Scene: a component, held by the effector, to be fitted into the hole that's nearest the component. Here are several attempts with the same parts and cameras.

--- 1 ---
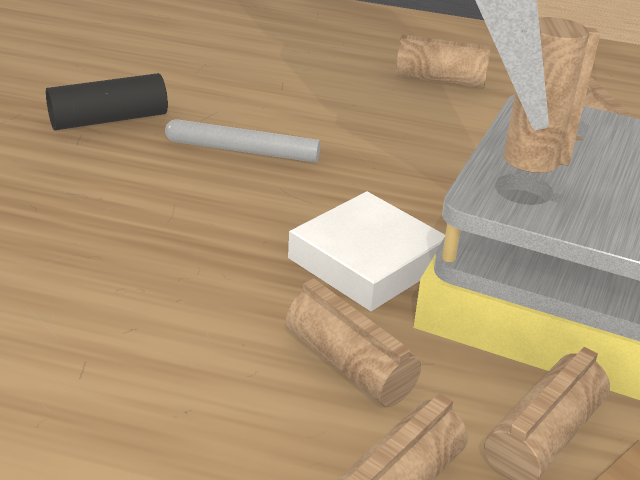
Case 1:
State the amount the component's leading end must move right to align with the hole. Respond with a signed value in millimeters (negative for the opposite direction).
-0.4

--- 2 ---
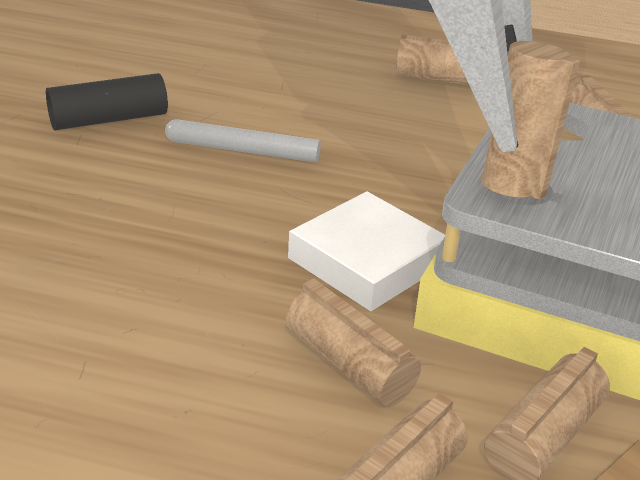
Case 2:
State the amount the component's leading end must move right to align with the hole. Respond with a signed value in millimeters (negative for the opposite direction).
+5.2

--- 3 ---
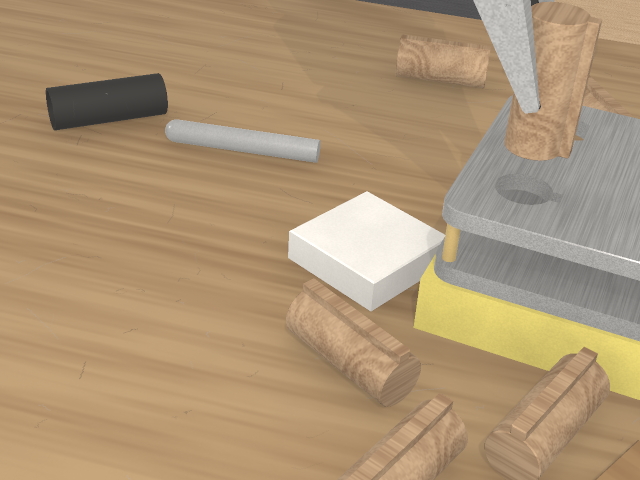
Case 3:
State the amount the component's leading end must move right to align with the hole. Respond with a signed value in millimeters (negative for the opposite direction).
0.0

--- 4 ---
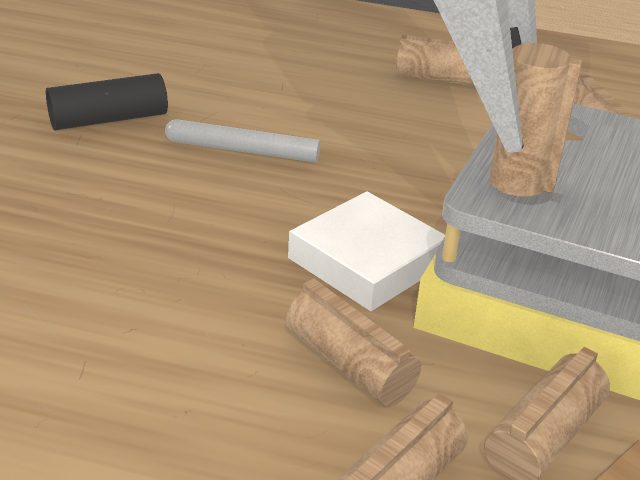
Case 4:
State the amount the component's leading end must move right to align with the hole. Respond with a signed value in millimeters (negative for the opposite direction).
+2.8

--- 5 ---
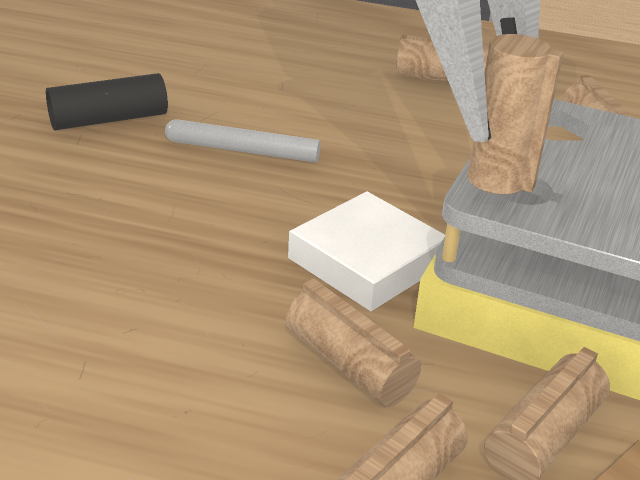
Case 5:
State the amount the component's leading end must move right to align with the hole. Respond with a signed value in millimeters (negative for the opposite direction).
+10.0

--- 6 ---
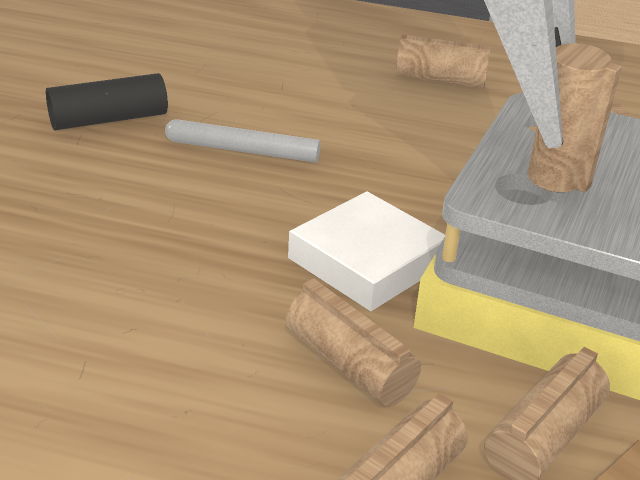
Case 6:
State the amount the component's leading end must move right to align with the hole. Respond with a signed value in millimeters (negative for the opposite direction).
-9.8
